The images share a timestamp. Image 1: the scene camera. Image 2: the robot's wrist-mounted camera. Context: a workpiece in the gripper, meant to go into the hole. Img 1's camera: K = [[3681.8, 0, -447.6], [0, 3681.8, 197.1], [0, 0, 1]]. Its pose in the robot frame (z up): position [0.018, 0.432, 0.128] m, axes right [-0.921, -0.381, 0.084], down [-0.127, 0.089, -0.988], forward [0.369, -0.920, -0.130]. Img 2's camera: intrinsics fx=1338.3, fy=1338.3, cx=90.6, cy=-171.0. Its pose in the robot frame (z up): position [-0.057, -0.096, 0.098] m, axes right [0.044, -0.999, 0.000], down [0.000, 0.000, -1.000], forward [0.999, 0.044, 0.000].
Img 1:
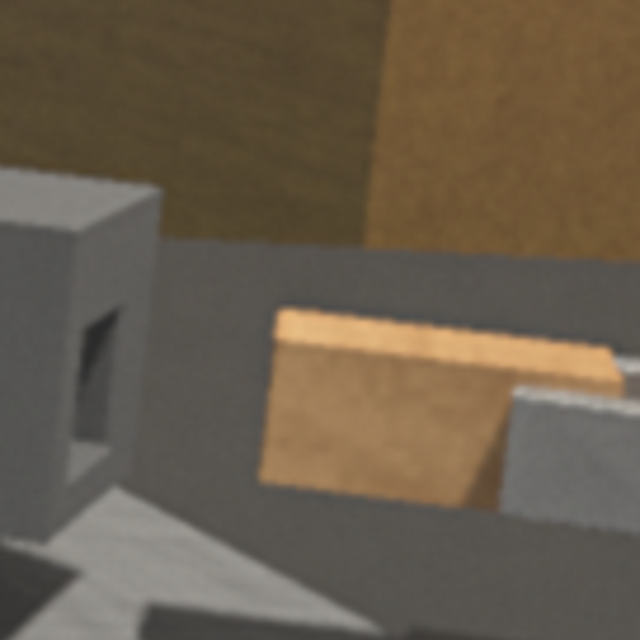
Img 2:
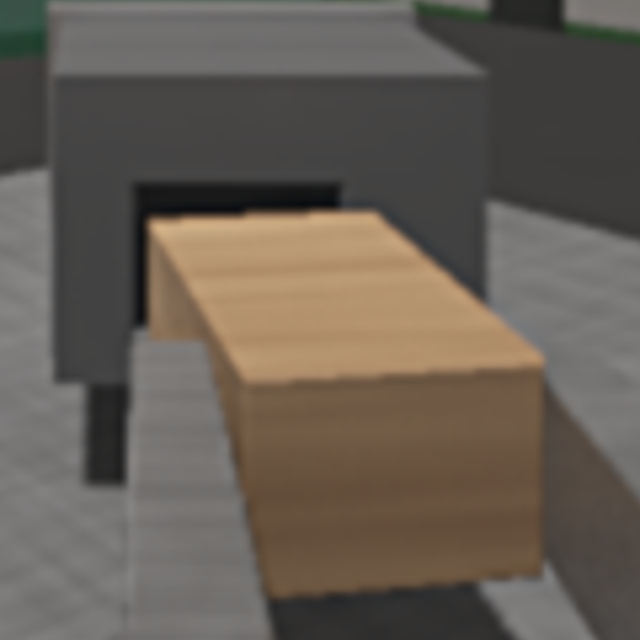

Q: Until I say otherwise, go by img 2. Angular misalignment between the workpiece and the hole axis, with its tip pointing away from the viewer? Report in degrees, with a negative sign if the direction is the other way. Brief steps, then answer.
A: If it were straight, the workpiece would be seen about 20° from end-on
It's seen about 24° from end-on
Its tail end leans 24 - 20 = 4° away from the viewer, so its tip points toward the viewer
Answer: -4
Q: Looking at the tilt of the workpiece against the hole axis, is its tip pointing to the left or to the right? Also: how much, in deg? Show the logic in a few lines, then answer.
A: Tip at (260, 296)
30 mm back along its center line: (333, 394)
If it were straight, that would be at (295, 393)
The difference has a component of 34.9 px to the right
At about 9.23 px/mm, that's 34.9 / 9.23 = 3.8 mm
Its tail end leans asin(3.8 / 30) = 7° that way, so its tip points to the left
Answer: 7° left
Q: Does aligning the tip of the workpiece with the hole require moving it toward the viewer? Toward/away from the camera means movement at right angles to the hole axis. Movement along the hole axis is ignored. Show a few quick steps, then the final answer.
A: Img 2: tip at (260, 296), hole at (239, 259)
Img 1: tip at (268, 393), hole at (97, 391)
Let g be the gap along the axis, d the offset away from img 2's camera, and s the offset to the right in img 2
s ≈ 1.1 mm
In img 2 it looks 5.1 mm out along the axis: 0.32 g + 0.95 d - 0.01 s = 5.1
In img 1 it looks 25.1 mm out along the axis: 0.98 g + 0.09 d + 0.16 s = 25.1
Solving: g = 25.7 mm, d = -3.3 mm
Answer: no
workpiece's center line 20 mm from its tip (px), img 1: (405, 410)
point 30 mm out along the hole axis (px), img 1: (295, 419)
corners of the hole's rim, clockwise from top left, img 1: (83, 333), (124, 308), (109, 446), (68, 478)
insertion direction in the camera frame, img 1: [-0.94, -0.12, 0.33]
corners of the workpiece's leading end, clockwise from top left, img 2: (151, 223), (367, 214), (367, 367), (151, 379)
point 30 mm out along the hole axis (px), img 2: (265, 335)
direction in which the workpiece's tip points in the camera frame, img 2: [-0.14, -0.01, 0.99]
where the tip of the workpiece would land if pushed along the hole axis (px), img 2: (238, 236)
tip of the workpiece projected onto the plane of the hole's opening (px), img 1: (99, 369)
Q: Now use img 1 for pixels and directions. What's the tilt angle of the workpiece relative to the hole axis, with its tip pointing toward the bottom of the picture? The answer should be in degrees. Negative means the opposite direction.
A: 1
